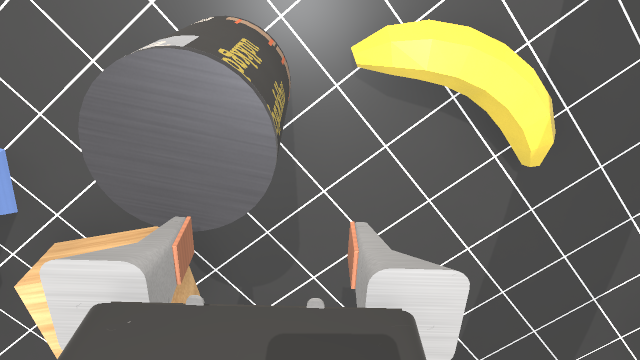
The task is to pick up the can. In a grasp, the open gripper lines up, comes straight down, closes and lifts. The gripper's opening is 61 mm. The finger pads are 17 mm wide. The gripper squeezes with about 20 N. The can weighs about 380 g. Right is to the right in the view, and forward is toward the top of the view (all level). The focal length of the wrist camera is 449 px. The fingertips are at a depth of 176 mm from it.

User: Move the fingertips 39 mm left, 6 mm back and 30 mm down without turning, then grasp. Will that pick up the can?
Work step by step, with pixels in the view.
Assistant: Open fingertips: [123, 210] and [258, 214]
Their height above the table: 90 mm
Way in: clear.
The fingers overlap it by 20 mm from their tips.
They meet a corner or a slope.
That's too steep for friction to hold.
Answer: No.

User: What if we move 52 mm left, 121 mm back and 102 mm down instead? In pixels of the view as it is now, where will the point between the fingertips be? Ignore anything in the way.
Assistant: [218, 303]

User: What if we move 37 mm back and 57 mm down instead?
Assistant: [283, 237]
